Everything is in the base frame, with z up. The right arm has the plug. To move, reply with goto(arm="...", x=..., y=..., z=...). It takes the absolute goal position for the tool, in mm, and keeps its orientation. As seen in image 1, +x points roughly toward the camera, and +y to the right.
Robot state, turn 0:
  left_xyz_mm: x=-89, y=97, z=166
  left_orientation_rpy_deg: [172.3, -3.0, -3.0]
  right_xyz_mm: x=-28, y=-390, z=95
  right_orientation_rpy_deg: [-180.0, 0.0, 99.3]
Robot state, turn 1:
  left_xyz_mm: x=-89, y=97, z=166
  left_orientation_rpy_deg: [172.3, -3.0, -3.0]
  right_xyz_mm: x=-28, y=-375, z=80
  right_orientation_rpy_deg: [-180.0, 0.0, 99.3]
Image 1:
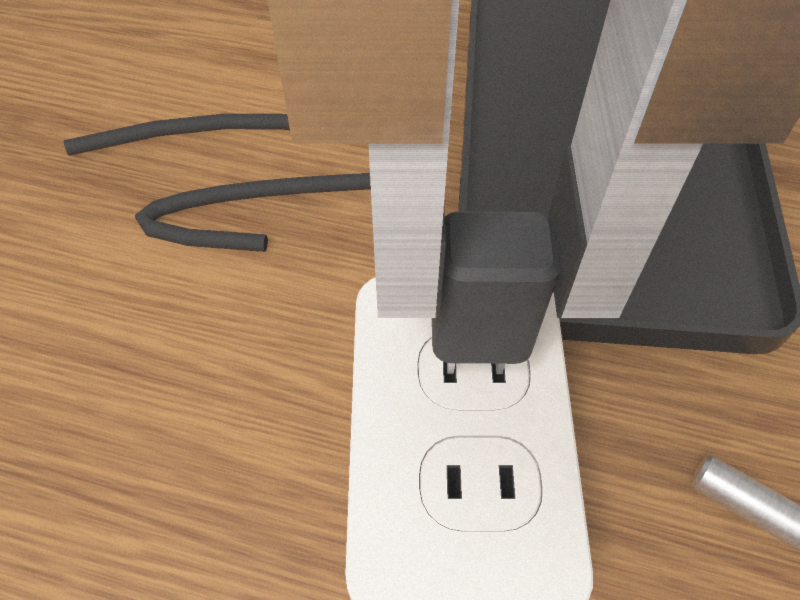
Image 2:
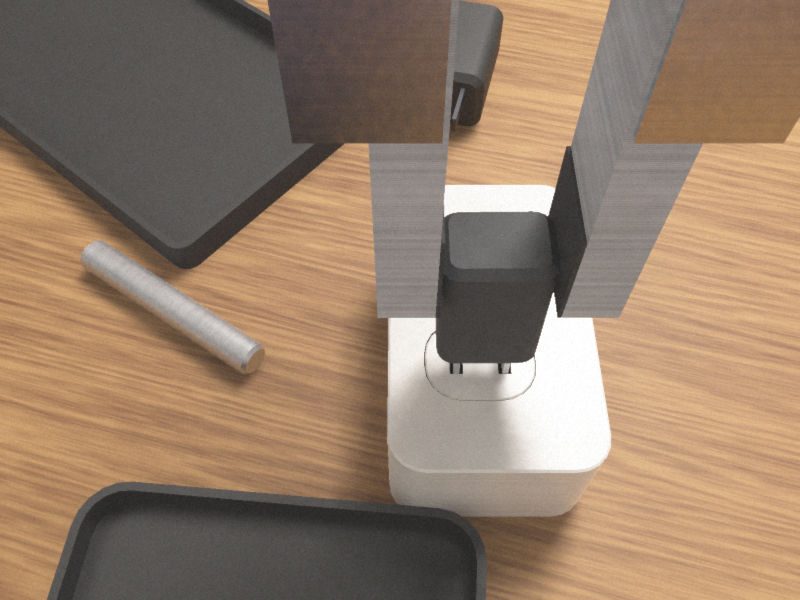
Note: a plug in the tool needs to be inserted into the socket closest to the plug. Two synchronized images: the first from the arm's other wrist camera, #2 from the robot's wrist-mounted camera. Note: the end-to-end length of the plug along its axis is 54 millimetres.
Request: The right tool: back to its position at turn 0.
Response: goto(arm="right", x=-28, y=-390, z=95)
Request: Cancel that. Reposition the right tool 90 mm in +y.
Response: goto(arm="right", x=-28, y=-285, z=80)
